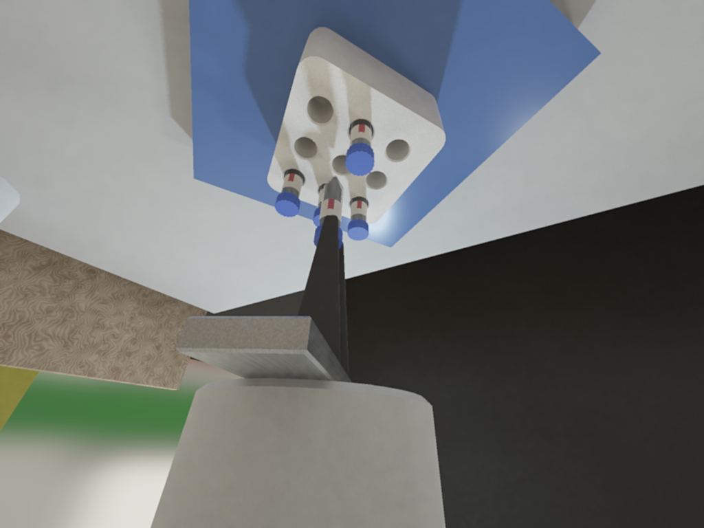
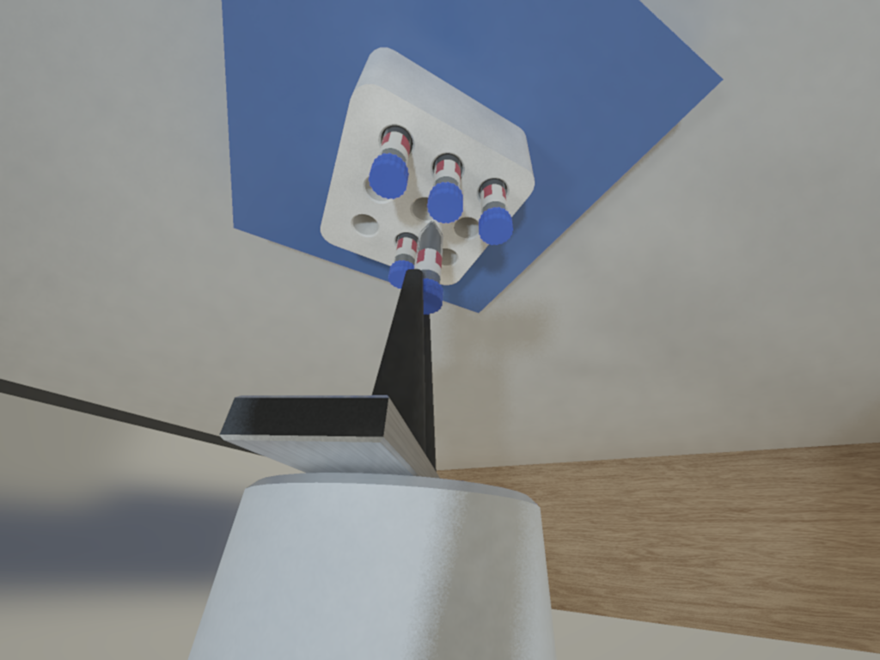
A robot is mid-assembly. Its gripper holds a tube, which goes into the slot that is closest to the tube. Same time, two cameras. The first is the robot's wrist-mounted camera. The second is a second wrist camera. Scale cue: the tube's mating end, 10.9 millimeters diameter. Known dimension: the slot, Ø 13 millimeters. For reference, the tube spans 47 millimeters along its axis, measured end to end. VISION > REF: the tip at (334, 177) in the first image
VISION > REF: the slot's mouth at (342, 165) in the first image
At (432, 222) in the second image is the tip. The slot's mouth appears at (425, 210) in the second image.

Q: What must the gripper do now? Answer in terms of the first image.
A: Shift the tube 3.9 mm right and 1.2 mm toward the camera. Then guide it straight in.
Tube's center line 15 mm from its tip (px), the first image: (332, 195)
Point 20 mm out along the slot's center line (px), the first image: (340, 188)
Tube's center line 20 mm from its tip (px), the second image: (429, 253)
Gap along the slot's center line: 9.8 mm
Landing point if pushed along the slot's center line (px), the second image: (433, 209)
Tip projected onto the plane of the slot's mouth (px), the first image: (336, 166)
